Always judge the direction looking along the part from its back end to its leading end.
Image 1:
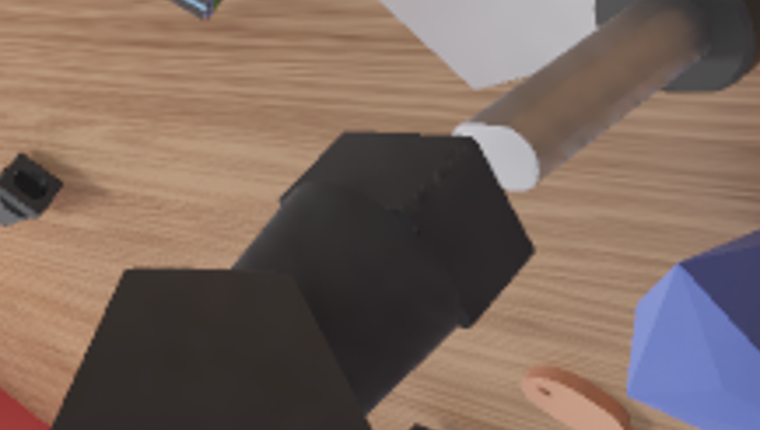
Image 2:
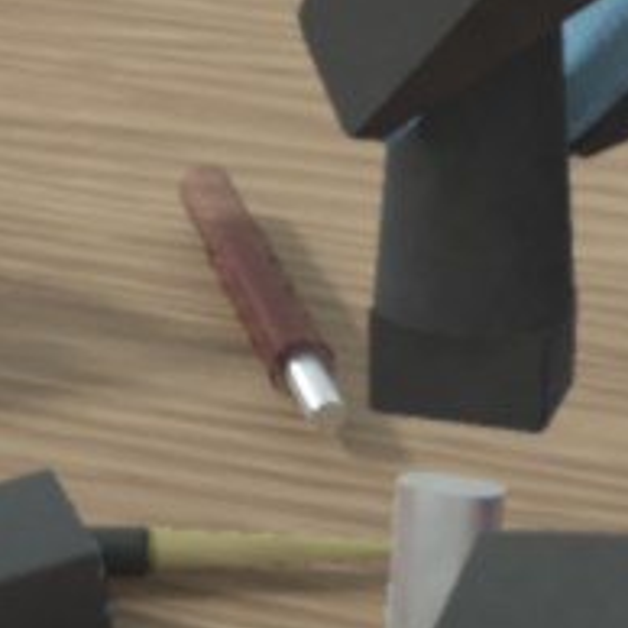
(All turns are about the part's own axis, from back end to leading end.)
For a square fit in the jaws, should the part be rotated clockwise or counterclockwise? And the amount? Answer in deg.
33° clockwise

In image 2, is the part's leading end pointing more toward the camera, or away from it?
away

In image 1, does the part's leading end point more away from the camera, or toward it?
away

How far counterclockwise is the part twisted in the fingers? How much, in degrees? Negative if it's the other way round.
33
